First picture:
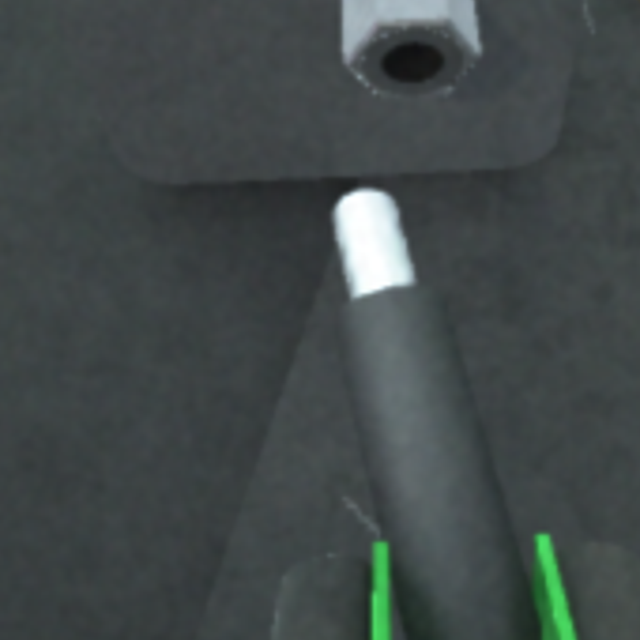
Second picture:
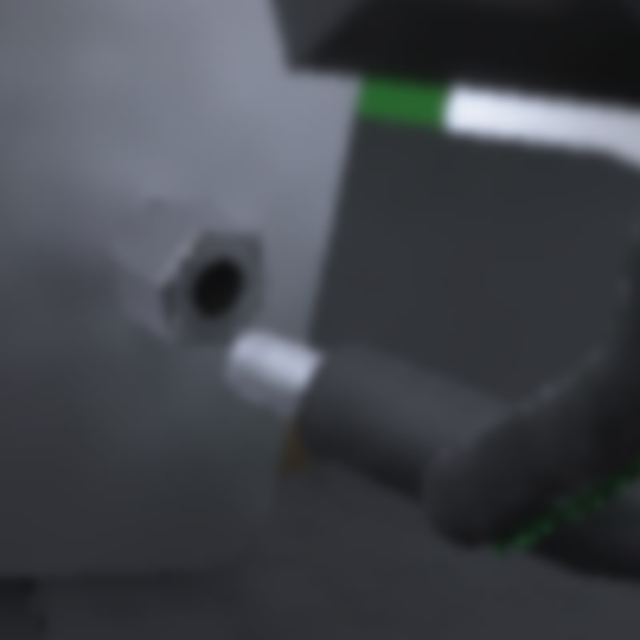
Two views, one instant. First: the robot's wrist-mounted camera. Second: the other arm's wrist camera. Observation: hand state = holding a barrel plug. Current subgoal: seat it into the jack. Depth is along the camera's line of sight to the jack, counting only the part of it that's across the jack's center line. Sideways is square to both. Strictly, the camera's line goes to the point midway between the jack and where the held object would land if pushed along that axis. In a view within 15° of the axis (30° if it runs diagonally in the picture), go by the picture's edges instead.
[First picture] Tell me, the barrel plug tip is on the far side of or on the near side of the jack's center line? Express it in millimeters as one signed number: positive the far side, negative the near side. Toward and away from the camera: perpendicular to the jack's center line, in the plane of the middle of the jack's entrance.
+2.3
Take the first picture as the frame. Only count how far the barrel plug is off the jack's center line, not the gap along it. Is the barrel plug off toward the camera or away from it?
away
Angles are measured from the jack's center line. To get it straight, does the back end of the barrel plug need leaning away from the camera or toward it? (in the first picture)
Away from the camera
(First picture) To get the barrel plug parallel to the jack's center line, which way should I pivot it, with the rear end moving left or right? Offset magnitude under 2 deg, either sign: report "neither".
left
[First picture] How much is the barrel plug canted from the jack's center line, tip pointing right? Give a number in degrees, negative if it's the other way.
-10
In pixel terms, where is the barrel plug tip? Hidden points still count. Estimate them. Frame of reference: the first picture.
(361,203)
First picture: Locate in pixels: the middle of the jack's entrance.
(412,63)
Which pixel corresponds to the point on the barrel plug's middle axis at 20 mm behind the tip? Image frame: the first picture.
(415,414)
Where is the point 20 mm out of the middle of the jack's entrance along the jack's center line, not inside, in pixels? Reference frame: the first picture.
(425,250)
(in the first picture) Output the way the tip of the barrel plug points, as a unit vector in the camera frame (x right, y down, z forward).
[-0.23, -0.75, 0.62]
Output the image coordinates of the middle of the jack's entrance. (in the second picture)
(217,287)
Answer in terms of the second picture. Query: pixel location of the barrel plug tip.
(245,360)
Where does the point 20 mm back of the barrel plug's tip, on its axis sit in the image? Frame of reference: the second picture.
(419,435)
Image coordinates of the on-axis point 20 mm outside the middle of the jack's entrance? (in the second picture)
(343,358)
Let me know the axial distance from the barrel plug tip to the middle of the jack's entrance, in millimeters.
13.7
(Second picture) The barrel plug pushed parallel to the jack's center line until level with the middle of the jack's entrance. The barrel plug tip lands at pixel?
(164,310)
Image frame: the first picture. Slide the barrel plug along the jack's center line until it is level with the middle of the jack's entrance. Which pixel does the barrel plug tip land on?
(358,81)
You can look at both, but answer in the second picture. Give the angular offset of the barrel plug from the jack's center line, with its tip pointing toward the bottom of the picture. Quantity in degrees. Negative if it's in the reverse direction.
+6
